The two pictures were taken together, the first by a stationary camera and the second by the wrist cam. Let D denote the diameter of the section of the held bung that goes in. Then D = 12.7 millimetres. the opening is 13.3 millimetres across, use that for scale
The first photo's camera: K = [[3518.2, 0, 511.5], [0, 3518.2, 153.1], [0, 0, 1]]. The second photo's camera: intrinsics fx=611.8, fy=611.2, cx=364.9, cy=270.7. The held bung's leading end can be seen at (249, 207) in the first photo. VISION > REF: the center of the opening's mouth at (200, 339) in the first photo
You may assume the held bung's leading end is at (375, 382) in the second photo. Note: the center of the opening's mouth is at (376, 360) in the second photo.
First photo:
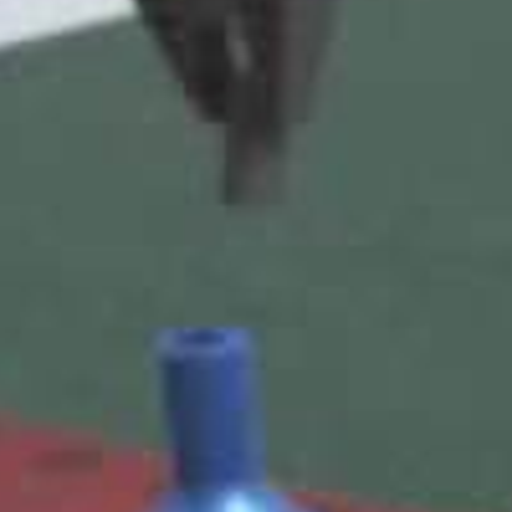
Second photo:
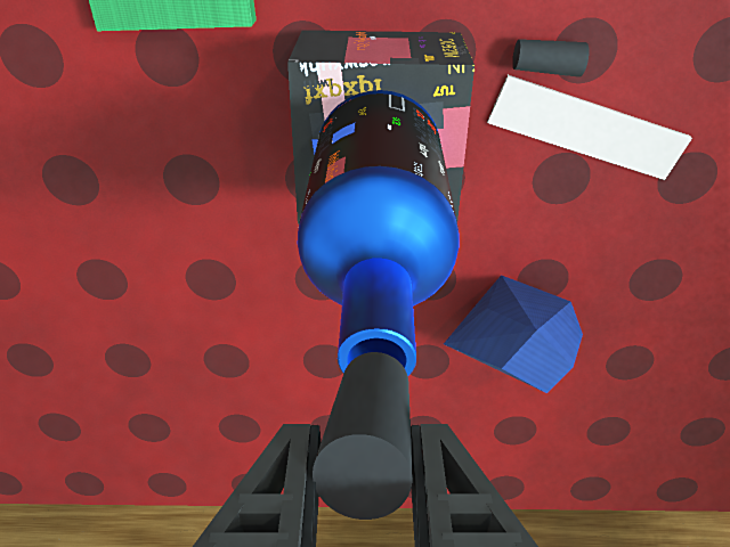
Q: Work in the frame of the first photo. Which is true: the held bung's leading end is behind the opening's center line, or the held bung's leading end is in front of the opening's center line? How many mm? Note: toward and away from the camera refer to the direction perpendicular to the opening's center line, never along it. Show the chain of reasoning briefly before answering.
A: The first photo: tip at (249, 207), opening at (200, 339)
The second photo: tip at (375, 382), opening at (376, 360)
Let g be the gap along the axis, d the offset away from the first photo's camera, and s the offset to the right in the first photo
s ≈ 12.4 mm
In the first photo it looks 25.1 mm out along the axis: 0.96 g + 0.27 d = 25.1
In the second photo it looks -0.2 mm across the axis (right is positive): -0.77 d + 0.64 s = -0.2
Solving: g = 23.2 mm, d = 10.6 mm
So: Behind, 10.6 mm
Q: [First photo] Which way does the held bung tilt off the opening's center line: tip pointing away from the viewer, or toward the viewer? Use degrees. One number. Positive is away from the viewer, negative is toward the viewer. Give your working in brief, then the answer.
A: If it were straight, the held bung would be seen about 77° from end-on
It's seen about 90° from end-on
Its back end leans 90 - 77 = 13° away from the viewer, so its tip points toward the viewer
So: -13
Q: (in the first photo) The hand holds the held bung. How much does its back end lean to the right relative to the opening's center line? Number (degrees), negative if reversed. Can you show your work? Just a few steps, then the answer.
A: Tip at (249, 207)
20 mm back along its center line: (258, 107)
If it were straight, that would be at (240, 109)
The difference has a component of 18.7 px to the right
At about 5.05 px/mm, that's 18.7 / 5.05 = 3.7 mm
Its back end leans asin(3.7 / 20) = 11° that way, so its tip points to the left
So: 11
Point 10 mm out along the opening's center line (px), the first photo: (195, 291)
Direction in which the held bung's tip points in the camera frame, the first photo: [-0.08, 1.00, -0.03]
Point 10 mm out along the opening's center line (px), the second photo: (376, 393)
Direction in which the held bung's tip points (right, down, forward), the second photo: [0.08, -0.30, 0.95]
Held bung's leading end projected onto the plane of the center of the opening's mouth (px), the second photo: (376, 302)
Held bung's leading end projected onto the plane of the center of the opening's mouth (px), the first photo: (261, 319)
